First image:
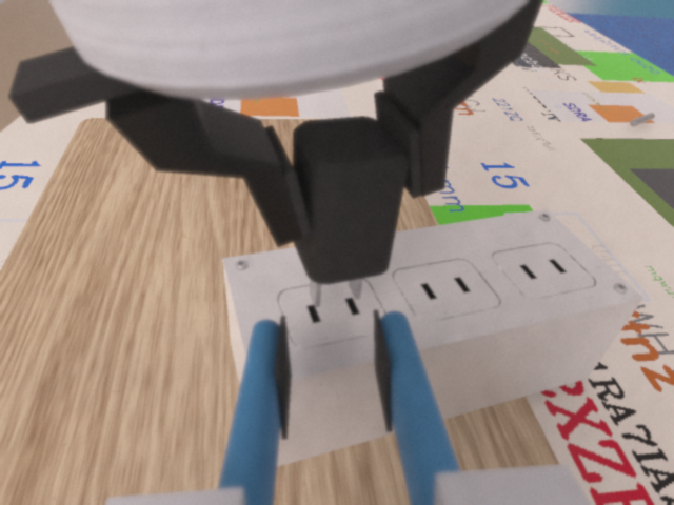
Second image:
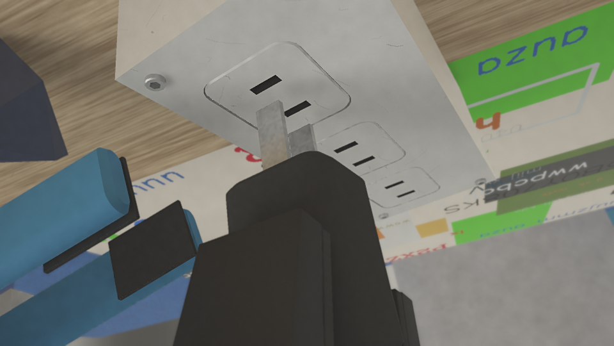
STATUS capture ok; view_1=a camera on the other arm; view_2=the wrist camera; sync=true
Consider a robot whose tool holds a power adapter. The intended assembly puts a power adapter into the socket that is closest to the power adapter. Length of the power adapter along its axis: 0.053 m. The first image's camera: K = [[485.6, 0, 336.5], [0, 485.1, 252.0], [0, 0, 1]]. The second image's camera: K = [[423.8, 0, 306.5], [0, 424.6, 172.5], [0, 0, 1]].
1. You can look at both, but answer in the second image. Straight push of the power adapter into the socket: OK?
Yes. It's lined up and straight, so slide it straight in.

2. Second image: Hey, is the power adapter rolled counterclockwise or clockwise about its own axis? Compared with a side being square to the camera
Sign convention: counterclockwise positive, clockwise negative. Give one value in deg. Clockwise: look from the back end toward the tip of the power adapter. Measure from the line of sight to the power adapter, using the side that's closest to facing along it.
29.7

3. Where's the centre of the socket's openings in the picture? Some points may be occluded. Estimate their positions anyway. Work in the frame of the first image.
(333, 309)

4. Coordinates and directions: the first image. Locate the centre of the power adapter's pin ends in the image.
(334, 296)

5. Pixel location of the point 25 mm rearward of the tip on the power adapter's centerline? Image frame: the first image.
(341, 231)

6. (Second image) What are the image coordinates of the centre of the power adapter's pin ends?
(285, 118)

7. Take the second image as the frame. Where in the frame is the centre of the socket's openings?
(281, 97)

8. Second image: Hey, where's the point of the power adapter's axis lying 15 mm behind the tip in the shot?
(294, 175)

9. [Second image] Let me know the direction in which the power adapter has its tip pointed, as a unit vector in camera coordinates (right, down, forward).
[-0.16, -0.88, 0.45]

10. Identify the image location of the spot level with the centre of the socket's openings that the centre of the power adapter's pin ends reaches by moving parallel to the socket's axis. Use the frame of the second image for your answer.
(281, 97)

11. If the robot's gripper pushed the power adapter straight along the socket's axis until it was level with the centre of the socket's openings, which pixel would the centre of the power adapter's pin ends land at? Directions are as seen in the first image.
(333, 309)
